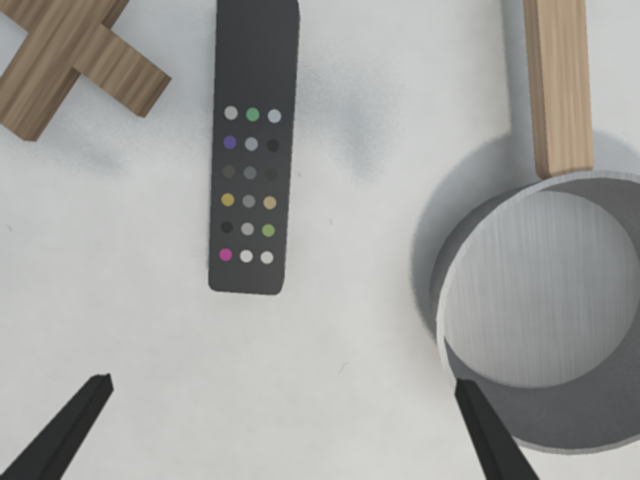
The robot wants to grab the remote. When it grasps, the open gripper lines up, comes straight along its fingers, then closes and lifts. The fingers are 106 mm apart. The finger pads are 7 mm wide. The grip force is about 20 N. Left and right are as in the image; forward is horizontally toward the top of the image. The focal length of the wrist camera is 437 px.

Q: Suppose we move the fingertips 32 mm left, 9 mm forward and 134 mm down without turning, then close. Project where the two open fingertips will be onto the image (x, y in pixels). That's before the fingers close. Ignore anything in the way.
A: (162, 260) and (336, 263)

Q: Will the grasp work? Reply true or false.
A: true
